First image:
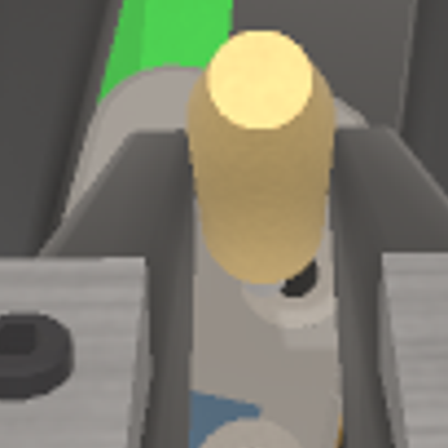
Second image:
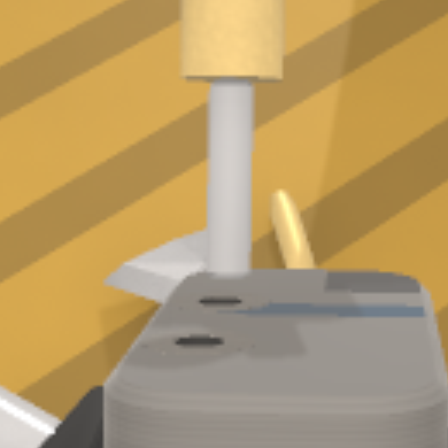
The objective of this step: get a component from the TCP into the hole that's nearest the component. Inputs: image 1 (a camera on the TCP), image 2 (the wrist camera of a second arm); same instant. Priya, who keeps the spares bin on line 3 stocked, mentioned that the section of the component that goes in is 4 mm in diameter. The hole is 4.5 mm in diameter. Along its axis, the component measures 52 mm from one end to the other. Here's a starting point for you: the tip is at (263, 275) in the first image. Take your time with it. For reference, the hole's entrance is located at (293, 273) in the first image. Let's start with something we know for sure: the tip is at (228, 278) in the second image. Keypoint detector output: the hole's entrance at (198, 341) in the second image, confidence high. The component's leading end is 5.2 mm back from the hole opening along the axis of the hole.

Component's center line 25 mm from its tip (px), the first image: (262, 199)
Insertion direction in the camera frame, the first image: [-0.01, 0.48, 0.88]
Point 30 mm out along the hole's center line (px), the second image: (200, 2)
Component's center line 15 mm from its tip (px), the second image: (231, 112)
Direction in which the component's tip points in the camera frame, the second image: [-0.02, 1.00, -0.05]
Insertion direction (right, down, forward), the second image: [-0.01, 1.00, 0.07]
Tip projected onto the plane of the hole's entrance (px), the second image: (227, 336)
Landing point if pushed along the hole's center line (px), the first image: (262, 294)

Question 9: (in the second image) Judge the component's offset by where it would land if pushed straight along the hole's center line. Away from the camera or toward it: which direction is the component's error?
Away from the camera.

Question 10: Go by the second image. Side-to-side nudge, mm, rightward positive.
-2.6 mm

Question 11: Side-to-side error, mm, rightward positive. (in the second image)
2.6 mm

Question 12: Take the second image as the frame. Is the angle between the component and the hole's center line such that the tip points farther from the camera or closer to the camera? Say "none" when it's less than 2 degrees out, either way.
Closer

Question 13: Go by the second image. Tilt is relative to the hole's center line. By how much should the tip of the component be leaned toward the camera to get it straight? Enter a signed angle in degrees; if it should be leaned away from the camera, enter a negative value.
-6°

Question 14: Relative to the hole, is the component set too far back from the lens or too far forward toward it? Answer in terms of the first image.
Too far forward toward the lens, 2.3 mm.

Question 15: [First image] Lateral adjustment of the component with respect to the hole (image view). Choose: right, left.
Right

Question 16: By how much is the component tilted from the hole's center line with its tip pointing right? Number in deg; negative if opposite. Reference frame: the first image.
1

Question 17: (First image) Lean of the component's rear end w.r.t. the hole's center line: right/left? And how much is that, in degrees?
1 degree left
